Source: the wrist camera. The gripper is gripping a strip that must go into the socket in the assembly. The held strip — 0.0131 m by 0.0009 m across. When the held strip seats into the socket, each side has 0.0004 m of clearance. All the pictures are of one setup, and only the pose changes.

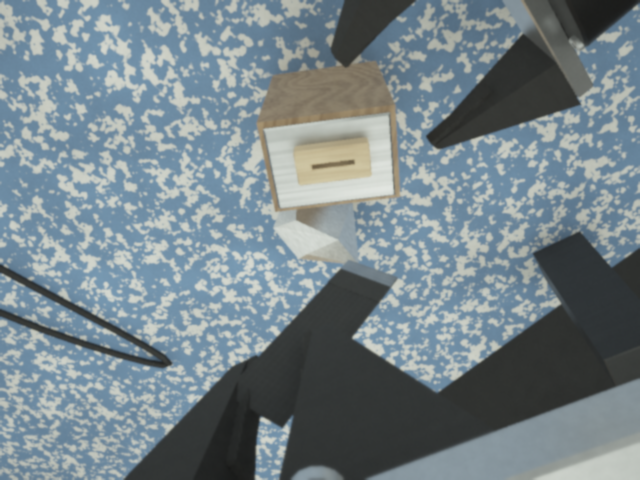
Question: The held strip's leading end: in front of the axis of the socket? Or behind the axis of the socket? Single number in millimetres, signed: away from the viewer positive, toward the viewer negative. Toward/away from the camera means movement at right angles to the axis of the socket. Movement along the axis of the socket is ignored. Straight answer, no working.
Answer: 7
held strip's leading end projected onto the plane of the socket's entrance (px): (358, 181)

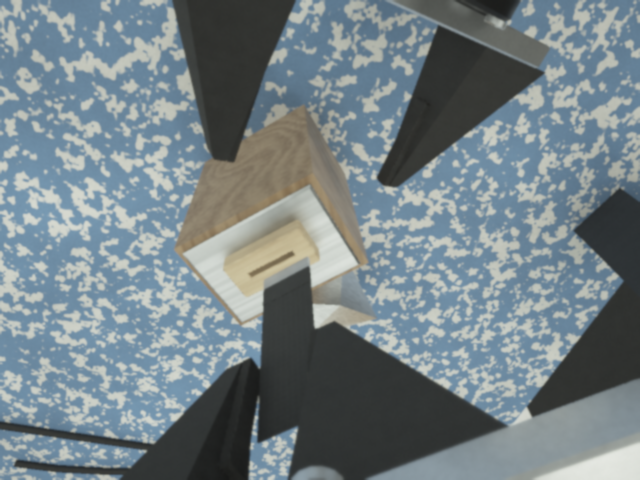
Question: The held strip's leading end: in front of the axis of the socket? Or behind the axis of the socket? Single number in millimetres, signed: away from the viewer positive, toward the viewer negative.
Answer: -4
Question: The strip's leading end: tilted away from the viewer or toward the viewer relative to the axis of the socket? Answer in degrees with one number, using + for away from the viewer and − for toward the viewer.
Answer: -2
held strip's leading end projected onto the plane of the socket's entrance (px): (286, 252)

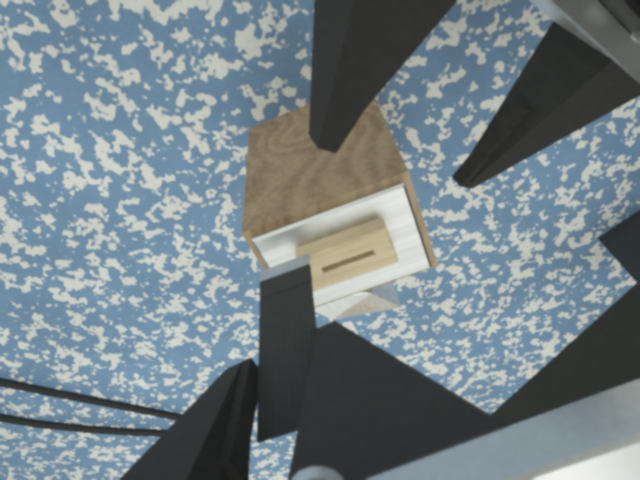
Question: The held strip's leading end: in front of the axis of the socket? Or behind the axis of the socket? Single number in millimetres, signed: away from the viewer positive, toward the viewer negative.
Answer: -2
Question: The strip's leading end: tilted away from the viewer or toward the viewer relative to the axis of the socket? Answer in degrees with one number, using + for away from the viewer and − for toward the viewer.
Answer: 0
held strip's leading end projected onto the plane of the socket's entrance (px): (284, 263)

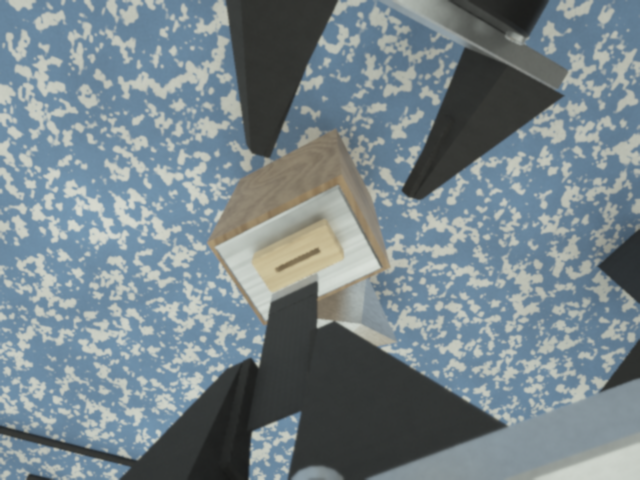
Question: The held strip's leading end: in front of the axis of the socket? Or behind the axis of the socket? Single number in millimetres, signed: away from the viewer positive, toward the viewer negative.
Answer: 0
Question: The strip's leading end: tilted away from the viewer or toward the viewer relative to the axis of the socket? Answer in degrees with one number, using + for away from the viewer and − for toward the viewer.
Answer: 0
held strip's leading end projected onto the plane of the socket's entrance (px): (297, 260)

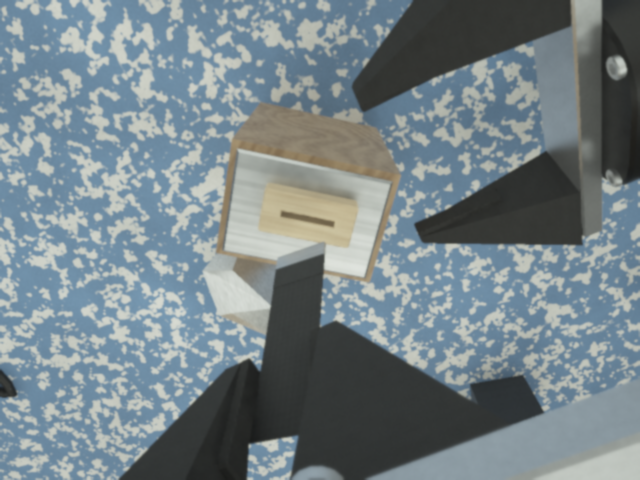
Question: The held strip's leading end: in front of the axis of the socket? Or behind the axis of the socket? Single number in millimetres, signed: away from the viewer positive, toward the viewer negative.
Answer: 5
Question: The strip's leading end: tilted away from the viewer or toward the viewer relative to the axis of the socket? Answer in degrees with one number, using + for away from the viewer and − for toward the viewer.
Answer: -21
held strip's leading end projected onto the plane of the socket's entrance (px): (302, 237)

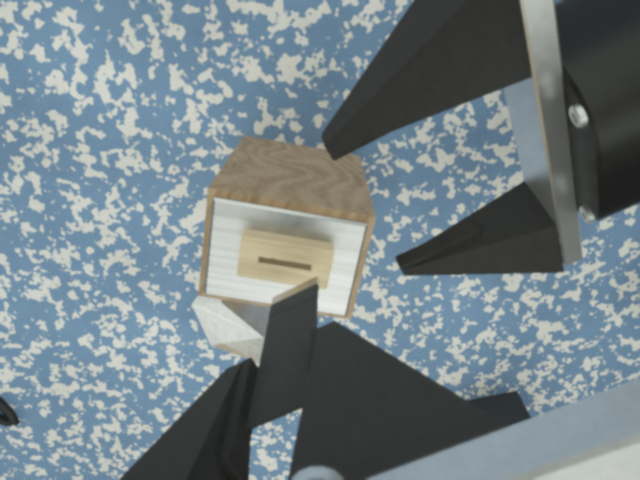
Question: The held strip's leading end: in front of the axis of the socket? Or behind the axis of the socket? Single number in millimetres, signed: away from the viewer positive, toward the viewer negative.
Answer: 4
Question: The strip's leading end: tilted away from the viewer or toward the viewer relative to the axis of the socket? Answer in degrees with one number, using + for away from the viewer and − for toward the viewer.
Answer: 2
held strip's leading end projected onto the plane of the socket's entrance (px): (296, 280)
